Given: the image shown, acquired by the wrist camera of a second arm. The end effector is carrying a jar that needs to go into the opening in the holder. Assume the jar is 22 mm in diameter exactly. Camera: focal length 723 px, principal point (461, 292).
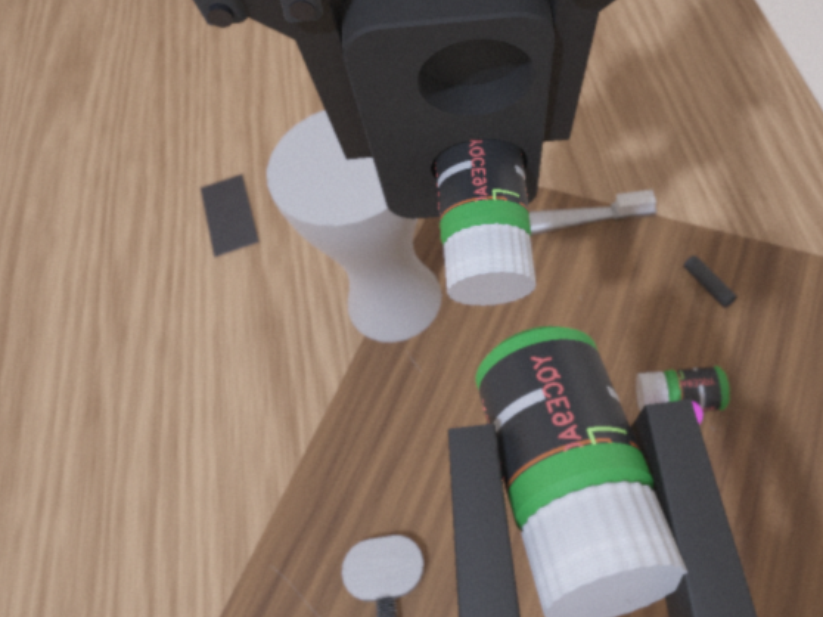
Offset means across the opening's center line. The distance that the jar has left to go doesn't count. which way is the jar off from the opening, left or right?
right

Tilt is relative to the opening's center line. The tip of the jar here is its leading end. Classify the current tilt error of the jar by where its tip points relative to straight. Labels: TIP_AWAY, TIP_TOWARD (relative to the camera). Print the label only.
TIP_AWAY

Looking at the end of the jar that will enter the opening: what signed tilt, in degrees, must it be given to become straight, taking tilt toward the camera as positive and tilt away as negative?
18°

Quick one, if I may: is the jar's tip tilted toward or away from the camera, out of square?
Away

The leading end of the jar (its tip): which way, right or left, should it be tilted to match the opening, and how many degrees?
Right, 10°

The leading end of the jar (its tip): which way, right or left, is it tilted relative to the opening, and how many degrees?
Left, 10°
